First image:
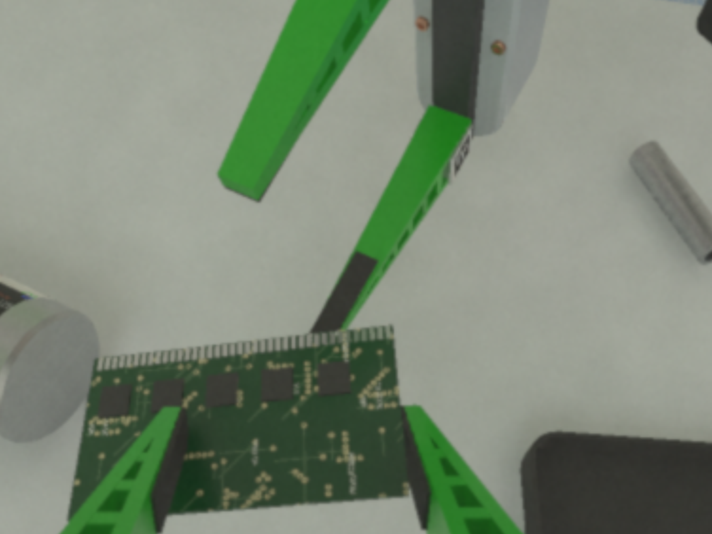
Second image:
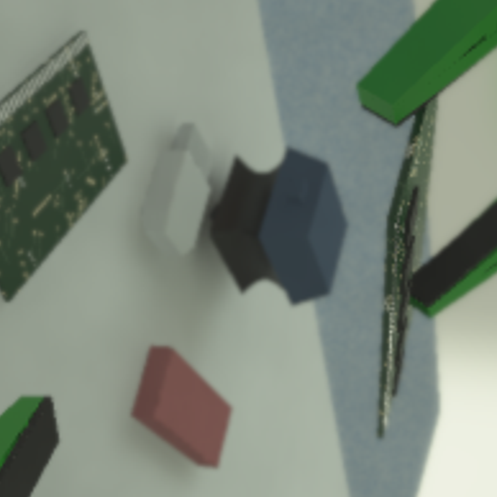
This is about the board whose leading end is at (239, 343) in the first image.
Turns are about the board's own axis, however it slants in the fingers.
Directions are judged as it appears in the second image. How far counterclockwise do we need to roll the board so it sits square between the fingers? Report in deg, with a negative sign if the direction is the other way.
10
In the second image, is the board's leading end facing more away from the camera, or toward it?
toward
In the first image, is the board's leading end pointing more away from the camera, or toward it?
away
